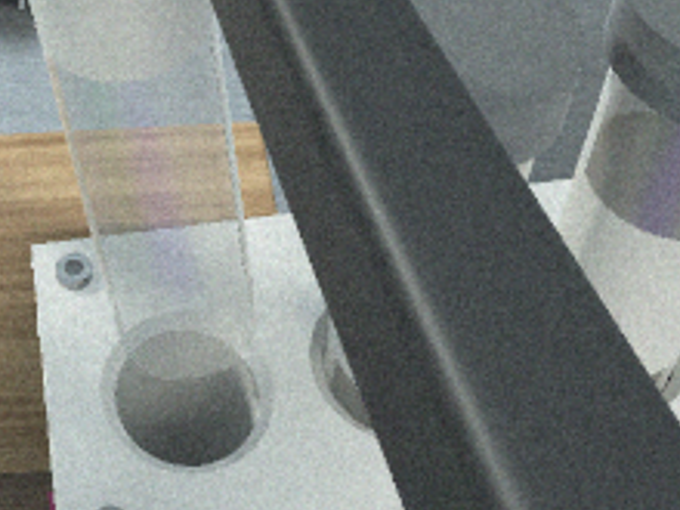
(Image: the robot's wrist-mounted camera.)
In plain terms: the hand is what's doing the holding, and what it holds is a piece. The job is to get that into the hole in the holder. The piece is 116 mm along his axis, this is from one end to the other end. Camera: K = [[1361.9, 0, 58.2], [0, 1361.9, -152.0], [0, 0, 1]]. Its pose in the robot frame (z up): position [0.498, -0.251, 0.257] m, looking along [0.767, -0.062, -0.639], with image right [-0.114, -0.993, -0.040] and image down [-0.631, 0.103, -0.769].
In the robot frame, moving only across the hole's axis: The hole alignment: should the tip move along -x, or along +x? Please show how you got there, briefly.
Move right ≈ 0.4 mm, along [-0.22, -0.98, 0.00]
Move to the far side ≈ -4.8 mm, along [0.98, -0.22, 0.00]
x: 0.4 × -0.22 + -4.8 × 0.98 = -4.8 mm
Final answer: -x

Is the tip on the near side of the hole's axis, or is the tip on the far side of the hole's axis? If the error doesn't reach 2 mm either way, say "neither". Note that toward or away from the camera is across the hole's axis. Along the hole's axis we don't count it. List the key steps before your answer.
Tip at (186, 319), hole at (187, 388)
Gap along the axis ≈ 8.4 mm
Pushed straight in, it lands at (185, 353)
Its miss has a component of 34.3 px to the far side
Scale that way ≈ 7.14 px/mm
Offset = 34.3 / 7.14 = 4.8 mm
Final answer: Far side

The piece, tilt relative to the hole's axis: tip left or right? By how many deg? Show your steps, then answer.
Tip at (186, 319)
50 mm back along its center line: (134, 60)
If it were straight, that would be at (196, 57)
The difference has a component of 61.1 px left
At about 9.58 px/mm, that's 61.1 / 9.58 = 6.4 mm
Its tail end leans asin(6.4 / 50) = 7° that way, so its tip points right
Final answer: 7 degrees right

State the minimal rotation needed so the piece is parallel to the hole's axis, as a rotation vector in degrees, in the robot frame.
[7, -1, 0]

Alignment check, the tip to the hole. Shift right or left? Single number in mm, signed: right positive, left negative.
0.4

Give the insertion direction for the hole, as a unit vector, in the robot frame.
[0.00, 0.00, -1.00]

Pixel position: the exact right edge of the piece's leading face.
(250, 319)

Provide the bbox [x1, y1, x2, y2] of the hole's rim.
[114, 322, 259, 459]

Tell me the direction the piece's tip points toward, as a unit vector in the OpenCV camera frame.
[0.17, 0.76, 0.63]

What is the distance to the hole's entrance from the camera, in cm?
19.0 cm

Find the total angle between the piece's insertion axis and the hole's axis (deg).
7
